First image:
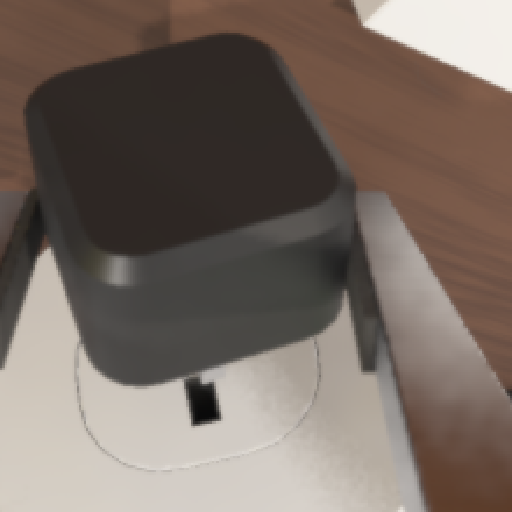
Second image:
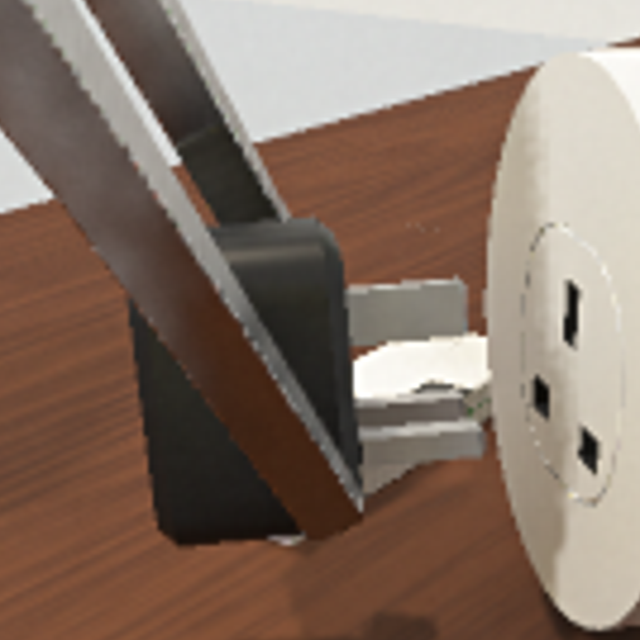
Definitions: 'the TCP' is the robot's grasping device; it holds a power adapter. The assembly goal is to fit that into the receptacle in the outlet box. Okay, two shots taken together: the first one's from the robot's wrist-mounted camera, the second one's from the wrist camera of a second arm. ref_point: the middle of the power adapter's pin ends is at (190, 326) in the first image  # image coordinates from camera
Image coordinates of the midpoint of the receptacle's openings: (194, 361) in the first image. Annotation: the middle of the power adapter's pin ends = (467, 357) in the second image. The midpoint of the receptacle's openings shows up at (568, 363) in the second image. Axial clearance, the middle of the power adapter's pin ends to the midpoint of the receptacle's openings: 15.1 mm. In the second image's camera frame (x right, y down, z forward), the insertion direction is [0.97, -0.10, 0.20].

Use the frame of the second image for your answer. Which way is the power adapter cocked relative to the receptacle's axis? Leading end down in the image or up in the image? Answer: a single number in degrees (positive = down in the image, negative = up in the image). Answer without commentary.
-1
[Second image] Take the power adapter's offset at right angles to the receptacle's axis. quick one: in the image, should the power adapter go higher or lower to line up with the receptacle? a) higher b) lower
b
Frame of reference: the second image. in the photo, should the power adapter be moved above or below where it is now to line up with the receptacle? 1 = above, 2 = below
2
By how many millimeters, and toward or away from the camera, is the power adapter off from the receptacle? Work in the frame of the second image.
0.8 mm away from the camera.
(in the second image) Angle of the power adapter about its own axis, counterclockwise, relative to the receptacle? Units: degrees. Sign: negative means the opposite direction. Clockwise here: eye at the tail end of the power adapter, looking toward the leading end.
10
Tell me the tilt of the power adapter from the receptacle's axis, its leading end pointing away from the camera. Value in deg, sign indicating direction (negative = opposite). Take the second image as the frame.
-9
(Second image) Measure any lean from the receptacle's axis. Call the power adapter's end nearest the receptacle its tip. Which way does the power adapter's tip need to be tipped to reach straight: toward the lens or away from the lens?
Away from the lens, by 9°.
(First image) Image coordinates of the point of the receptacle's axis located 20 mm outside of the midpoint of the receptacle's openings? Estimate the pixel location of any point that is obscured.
(176, 306)
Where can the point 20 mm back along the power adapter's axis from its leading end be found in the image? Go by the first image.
(187, 253)
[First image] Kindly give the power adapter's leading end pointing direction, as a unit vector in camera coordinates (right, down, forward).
[0.04, 0.70, 0.72]
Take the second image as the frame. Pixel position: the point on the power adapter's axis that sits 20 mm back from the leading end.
(332, 370)
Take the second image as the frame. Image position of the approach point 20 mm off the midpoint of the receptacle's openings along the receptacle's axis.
(438, 372)
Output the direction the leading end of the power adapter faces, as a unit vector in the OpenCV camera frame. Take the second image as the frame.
[0.99, -0.10, 0.04]
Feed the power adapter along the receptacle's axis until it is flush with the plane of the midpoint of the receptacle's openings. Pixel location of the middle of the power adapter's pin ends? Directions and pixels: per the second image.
(565, 350)
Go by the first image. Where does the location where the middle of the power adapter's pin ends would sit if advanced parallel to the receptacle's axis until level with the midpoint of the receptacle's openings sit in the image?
(203, 367)
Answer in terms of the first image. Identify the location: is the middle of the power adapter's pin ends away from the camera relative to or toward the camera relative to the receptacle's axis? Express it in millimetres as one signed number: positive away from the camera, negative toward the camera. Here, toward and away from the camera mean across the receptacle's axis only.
-1.6
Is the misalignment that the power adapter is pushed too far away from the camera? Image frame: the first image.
No
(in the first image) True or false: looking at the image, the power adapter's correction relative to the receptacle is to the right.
False
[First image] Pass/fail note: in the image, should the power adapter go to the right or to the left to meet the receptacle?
To the left
